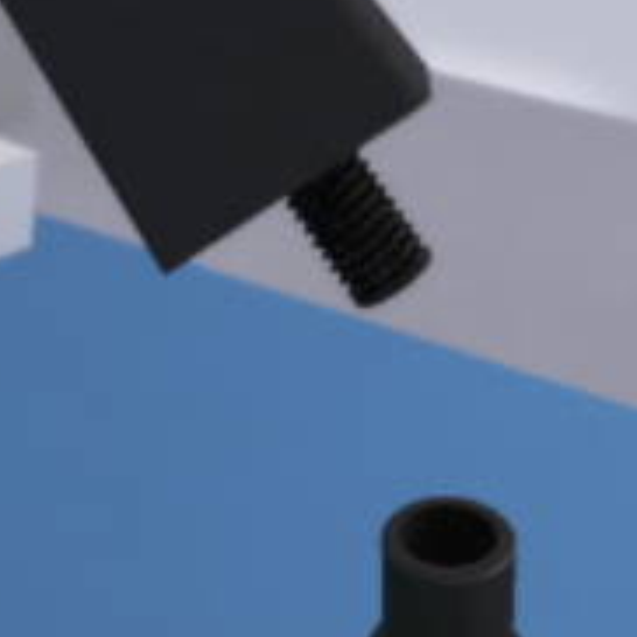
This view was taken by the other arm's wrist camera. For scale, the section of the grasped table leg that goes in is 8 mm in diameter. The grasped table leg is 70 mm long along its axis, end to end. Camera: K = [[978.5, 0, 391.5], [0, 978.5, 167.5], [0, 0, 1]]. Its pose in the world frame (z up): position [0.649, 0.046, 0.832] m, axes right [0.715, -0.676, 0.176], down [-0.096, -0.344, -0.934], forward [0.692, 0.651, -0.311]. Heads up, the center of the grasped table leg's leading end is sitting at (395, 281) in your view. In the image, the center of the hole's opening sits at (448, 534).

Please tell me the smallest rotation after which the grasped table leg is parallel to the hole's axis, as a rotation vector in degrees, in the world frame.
[26, 22, -1]

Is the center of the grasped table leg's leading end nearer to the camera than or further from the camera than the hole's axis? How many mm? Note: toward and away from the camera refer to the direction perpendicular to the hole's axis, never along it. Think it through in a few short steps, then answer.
Tip at (395, 281), hole at (448, 534)
Gap along the axis ≈ 25.5 mm
Pushed straight in, it lands at (394, 544)
Its miss has a component of 11.0 px nearer to the camera
Scale that way ≈ 7.06 px/mm
Offset = 11.0 / 7.06 = 1.6 mm
Answer: nearer, 1.6 mm

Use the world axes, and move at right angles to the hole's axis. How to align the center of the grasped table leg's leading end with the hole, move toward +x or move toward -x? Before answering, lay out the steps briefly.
Move to the right ≈ 4.9 mm, along [0.69, -0.70, 0.18]
Move further from the camera ≈ 1.6 mm, along [0.72, 0.70, -0.03]
x: 4.9 × 0.69 + 1.6 × 0.72 = 4.5 mm
Answer: +x

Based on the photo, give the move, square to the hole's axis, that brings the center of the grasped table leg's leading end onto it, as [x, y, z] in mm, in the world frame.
[4.5, -2.3, 0.8]

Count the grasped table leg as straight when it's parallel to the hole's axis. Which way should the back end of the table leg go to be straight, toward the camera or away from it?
Toward the camera, by 3°.

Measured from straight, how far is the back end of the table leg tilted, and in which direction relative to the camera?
3°, away from the camera

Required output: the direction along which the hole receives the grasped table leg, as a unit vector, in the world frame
[0.10, -0.15, -0.98]

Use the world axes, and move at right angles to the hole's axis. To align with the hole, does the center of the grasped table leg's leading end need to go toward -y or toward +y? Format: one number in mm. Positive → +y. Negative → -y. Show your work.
Move to the right ≈ 4.9 mm, along [0.69, -0.70, 0.18]
Move further from the camera ≈ 1.6 mm, along [0.72, 0.70, -0.03]
y: 4.9 × -0.7 + 1.6 × 0.7 = -2.3 mm
Answer: -2.3
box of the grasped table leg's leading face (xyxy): [356, 253, 433, 310]
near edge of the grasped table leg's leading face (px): (392, 298)
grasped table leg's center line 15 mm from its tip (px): (291, 133)
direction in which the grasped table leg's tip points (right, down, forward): [0.56, 0.81, 0.16]
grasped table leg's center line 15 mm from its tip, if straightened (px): (395, 104)
